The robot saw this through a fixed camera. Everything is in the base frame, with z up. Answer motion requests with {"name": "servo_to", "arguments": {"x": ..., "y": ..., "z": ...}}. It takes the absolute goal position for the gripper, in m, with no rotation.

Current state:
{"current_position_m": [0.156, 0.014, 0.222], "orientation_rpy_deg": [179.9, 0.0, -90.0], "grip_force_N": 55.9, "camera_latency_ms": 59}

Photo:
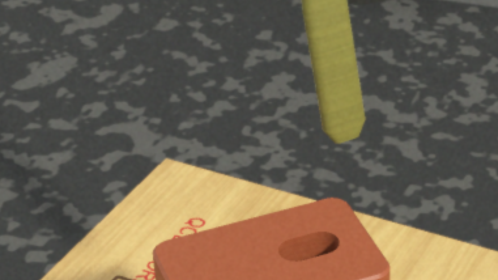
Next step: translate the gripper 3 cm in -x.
{"name": "servo_to", "arguments": {"x": 0.126, "y": 0.014, "z": 0.222}}
